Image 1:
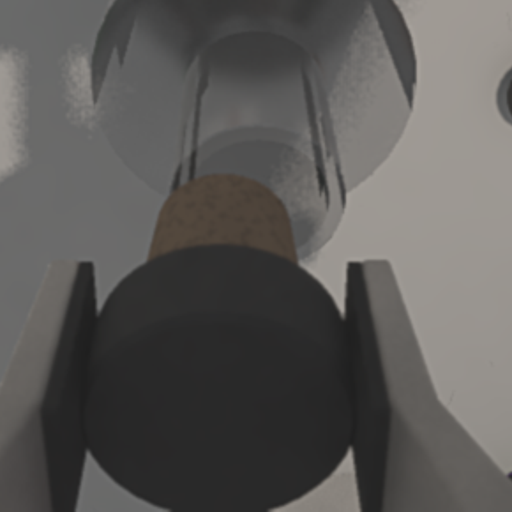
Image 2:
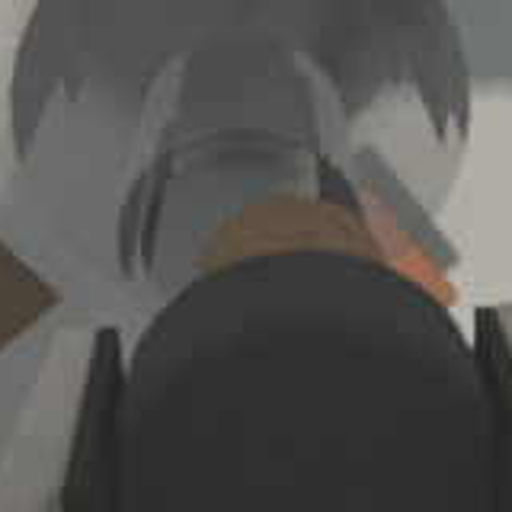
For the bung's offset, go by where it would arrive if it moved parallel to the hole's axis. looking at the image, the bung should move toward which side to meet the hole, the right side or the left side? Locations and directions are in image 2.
the left side
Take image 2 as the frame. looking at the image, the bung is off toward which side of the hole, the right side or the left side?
the right side
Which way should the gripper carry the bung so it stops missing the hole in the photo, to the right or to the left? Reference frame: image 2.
It should carry it to the left.
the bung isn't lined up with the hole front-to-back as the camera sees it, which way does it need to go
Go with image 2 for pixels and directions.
forward, toward the camera
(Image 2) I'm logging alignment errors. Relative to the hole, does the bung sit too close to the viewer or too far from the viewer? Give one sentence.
It sits too far from the viewer.
